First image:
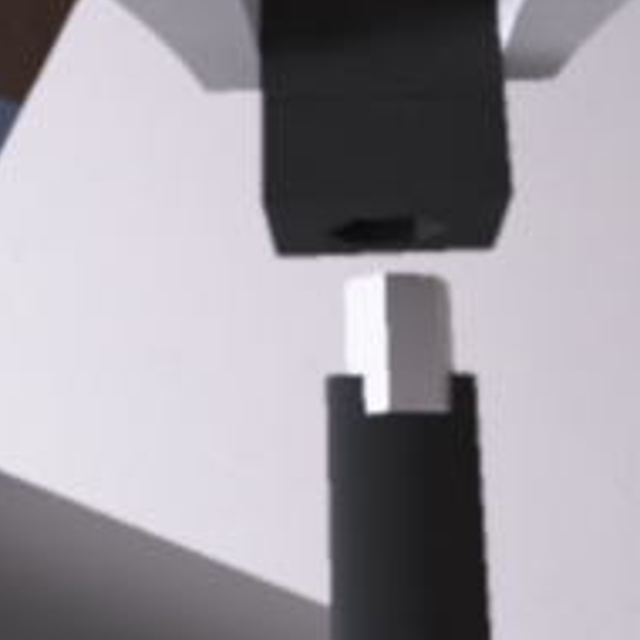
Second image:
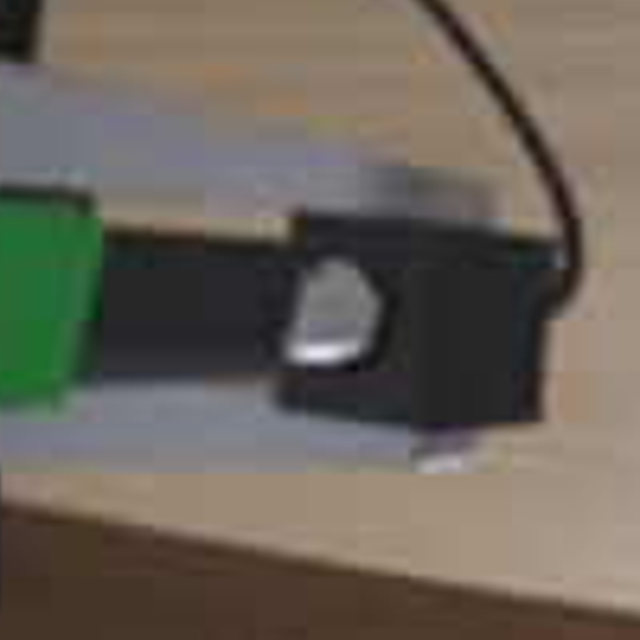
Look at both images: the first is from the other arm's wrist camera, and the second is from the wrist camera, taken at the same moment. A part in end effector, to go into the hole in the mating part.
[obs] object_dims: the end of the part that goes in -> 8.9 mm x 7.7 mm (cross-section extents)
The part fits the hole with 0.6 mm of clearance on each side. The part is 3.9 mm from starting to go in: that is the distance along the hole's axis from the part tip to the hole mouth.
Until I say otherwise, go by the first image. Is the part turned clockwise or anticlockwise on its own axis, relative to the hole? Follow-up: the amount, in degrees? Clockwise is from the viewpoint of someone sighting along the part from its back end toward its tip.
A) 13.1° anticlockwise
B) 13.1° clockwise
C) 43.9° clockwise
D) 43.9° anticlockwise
B
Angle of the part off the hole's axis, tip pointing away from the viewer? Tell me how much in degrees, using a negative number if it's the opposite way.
-2.2
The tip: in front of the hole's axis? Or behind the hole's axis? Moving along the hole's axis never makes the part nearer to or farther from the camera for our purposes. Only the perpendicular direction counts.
Behind
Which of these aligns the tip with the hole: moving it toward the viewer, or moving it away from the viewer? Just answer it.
Toward
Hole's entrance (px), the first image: (386, 231)
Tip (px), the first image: (398, 281)
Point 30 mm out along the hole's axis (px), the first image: (404, 626)
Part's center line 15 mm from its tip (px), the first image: (405, 472)
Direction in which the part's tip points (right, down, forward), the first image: [-0.03, -0.93, 0.36]
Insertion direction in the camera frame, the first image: [-0.04, -0.92, 0.40]
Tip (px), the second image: (342, 311)
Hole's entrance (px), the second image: (351, 319)
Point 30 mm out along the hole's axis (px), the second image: (146, 313)
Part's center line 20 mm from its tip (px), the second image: (214, 309)
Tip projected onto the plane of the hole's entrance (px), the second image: (365, 312)
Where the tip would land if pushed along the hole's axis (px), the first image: (395, 235)
